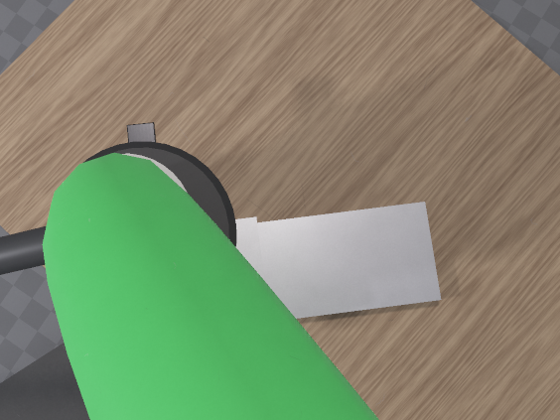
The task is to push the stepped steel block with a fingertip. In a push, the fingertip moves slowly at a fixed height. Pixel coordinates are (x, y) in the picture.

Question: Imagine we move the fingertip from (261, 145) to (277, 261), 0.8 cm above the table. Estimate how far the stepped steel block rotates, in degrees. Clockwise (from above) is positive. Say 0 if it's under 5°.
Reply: 0
